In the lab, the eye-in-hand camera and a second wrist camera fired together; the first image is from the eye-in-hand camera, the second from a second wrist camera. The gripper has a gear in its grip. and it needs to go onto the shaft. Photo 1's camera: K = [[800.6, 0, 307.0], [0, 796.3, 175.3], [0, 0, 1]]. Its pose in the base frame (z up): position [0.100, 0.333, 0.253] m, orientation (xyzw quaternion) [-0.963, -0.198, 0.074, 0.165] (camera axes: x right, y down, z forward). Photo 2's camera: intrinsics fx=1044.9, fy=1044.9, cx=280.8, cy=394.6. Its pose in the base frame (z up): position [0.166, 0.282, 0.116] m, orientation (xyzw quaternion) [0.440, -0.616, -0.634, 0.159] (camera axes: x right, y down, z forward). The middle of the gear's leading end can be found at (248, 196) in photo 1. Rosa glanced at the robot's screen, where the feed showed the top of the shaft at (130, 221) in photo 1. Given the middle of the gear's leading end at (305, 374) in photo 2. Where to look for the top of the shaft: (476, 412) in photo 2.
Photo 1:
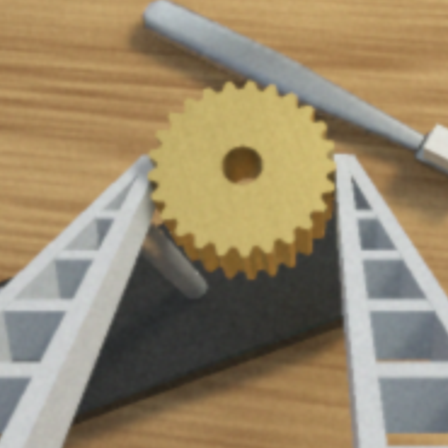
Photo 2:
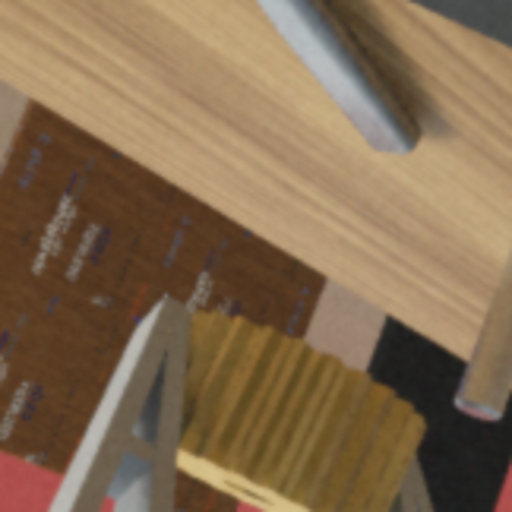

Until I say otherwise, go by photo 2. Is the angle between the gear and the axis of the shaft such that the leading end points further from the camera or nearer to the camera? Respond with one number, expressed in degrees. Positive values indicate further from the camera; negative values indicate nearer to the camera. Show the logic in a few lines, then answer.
If it were straight, the gear would be seen about 80° from end-on
It's seen about 78° from end-on
Its tail end leans 80 - 78 = 2° nearer to the camera, so its leading end points further from the camera
Answer: 2
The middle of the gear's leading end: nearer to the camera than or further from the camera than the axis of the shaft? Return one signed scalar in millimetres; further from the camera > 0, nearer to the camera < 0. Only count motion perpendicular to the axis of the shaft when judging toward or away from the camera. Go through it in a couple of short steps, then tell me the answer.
Photo 2: leading end at (305, 374), shaft at (476, 412)
Photo 1: leading end at (248, 196), shaft at (130, 221)
Let g be the gap along the axis, d the offset away from photo 2's camera, and s the offset to the right in photo 2
s ≈ -25.0 mm
In photo 2 it looks 2.9 mm out along the axis: 0.98 g + 0.19 d + 0.02 s = 2.9
In photo 1 it looks -13.1 mm out along the axis: 0.41 g + 0.89 d + 0.22 s = -13.1
Solving: g = 5.6 mm, d = -11.1 mm
Answer: -11.1
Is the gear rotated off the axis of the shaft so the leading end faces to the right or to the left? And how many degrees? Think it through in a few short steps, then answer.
Leading end at (305, 374)
10 mm back along its center line: (274, 438)
If it were straight, that would be at (279, 440)
The difference has a component of 4.9 px to the left
At about 7.17 px/mm, that's 4.9 / 7.17 = 0.7 mm
Its tail end leans asin(0.7 / 10) = 4° that way, so its leading end points to the right
Answer: right, 4°
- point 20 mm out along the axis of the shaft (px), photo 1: (102, 192)
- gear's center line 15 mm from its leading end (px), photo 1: (243, 171)
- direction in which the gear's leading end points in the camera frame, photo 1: [0.00, 0.35, 0.94]
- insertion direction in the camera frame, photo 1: [0.08, 0.35, 0.93]
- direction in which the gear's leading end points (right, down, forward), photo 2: [0.43, -0.89, 0.18]
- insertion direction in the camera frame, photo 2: [0.36, -0.92, 0.15]
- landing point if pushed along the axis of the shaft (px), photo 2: (319, 338)
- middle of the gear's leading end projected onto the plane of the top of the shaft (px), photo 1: (252, 204)
